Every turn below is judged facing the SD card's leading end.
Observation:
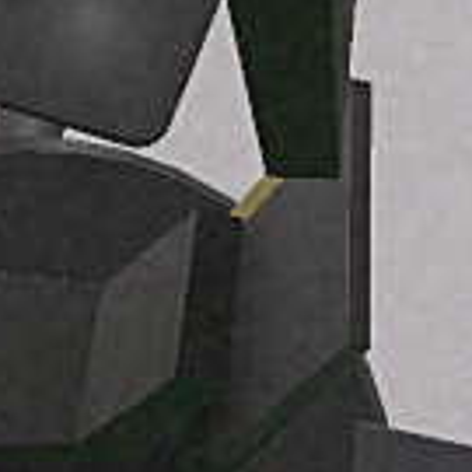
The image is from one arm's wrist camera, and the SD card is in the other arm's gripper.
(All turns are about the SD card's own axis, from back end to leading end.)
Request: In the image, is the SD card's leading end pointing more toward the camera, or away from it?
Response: Toward
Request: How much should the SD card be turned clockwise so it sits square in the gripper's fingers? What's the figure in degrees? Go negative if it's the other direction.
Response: 4
